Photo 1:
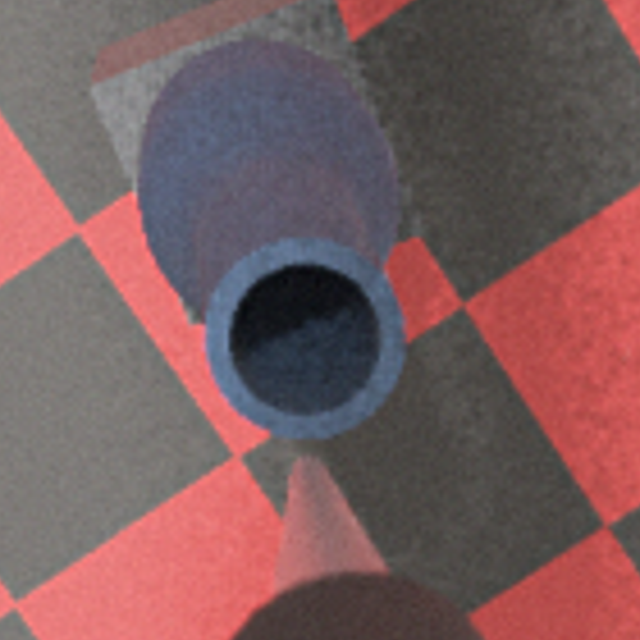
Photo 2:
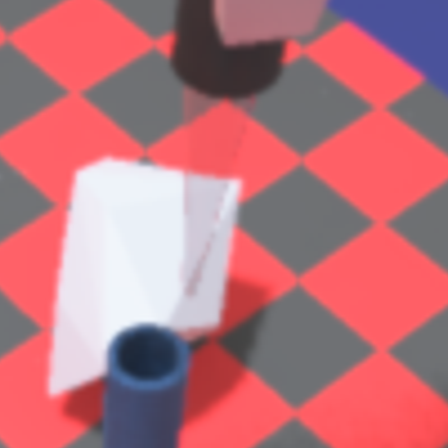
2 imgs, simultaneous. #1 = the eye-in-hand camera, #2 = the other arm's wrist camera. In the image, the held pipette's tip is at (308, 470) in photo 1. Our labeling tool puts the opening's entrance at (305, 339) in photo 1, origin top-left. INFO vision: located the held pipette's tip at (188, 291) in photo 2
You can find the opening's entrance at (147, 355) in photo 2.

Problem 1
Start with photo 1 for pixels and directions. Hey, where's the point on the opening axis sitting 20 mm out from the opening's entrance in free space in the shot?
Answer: (318, 392)

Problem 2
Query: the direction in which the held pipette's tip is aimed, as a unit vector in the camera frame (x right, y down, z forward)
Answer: [-0.09, -0.38, 0.92]

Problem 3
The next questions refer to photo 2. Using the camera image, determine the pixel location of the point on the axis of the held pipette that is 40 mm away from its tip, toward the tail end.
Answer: (218, 109)

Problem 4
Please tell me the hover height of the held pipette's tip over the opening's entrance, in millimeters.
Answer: 17.1 mm

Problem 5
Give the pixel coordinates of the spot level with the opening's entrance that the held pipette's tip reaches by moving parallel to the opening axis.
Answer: (181, 355)

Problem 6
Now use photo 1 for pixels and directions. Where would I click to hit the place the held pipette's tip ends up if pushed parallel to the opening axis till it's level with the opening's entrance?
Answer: (297, 420)

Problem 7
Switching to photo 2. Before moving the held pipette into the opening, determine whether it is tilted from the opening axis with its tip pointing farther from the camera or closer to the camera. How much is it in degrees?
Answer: closer, 0.8°

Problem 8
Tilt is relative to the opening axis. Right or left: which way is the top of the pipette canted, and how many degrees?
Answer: Right, 2.5 degrees

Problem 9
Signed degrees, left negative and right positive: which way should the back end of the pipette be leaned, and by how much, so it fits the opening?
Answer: -2.5°
